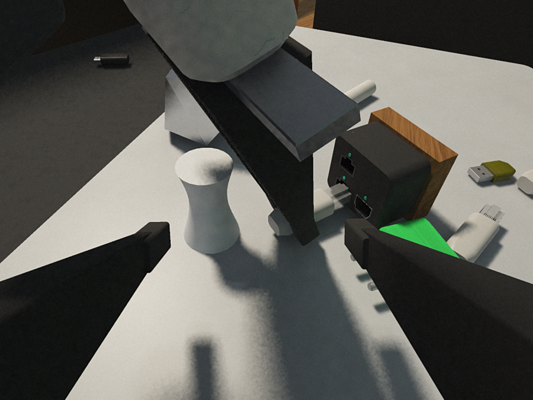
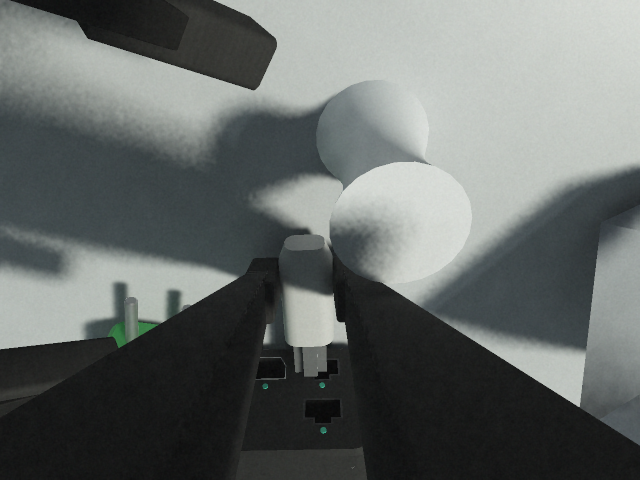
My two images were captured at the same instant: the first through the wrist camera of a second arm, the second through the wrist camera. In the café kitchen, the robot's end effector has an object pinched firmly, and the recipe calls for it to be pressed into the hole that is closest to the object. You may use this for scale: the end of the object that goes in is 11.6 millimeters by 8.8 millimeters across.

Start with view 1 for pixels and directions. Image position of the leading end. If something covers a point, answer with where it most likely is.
[345, 192]

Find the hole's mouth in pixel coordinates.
[341, 187]

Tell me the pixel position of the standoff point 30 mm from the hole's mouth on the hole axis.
[303, 203]

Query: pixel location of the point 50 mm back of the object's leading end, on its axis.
[278, 223]

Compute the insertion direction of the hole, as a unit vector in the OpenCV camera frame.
[0.87, -0.33, 0.37]

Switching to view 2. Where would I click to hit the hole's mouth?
[321, 367]

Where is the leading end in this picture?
[311, 365]

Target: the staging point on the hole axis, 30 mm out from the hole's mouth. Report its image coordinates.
[321, 305]

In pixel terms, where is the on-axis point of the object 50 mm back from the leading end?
[305, 251]

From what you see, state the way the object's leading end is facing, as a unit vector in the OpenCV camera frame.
[0.03, 0.87, 0.49]

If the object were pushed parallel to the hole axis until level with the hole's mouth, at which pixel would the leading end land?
[311, 366]

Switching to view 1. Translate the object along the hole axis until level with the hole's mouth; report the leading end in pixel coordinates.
[345, 191]

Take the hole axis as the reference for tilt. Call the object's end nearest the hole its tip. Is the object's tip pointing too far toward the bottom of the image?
No

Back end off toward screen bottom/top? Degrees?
Toward screen bottom, 3°

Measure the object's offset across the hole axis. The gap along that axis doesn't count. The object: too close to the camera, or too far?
Too close

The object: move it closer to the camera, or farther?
Farther

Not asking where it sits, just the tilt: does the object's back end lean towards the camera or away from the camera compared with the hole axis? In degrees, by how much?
Away, 1°

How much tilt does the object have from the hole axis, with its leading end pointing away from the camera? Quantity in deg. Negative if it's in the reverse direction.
-1
